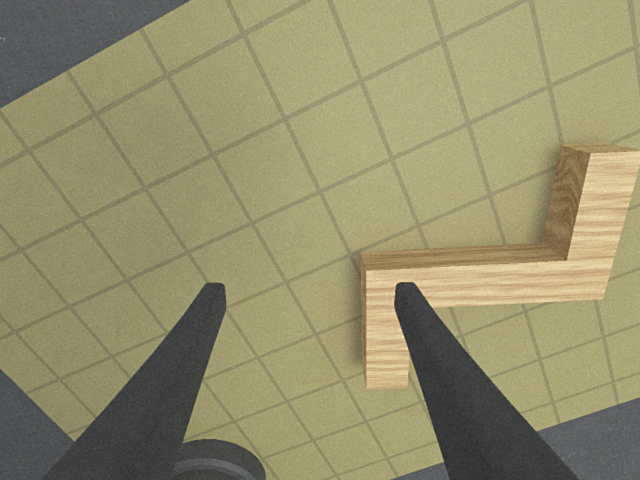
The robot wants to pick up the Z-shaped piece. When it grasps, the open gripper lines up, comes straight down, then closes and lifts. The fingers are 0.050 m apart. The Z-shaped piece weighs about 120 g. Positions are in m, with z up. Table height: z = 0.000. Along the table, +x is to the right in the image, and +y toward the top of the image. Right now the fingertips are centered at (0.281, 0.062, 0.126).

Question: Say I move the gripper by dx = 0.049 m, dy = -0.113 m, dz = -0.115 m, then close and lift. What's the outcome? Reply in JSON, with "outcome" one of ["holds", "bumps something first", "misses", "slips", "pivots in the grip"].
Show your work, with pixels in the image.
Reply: Open fingertips: (348, 350) and (420, 350)
Their height above the table: 0.011 m
Way in: clear.
The fingers overlap it by 0.016 m from their tips.
Width at the pads: 0.027 m
Once gripped, the pads press on it head-on.
Weight: about 120 g
Center of mass: (478, 274), 0.081 m horizontally from the middle of where it's gripped
The pads can hold that.
Answer: {"outcome": "holds"}

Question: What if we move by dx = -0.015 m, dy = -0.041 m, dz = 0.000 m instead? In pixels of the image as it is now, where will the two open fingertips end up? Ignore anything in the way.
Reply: (191, 401) and (340, 399)

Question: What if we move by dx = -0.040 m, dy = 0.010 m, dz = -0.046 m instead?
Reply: (142, 212) and (271, 213)

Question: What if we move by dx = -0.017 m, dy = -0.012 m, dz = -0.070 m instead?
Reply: (222, 239) and (328, 239)

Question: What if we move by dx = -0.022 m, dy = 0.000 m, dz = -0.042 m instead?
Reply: (192, 240) and (319, 240)
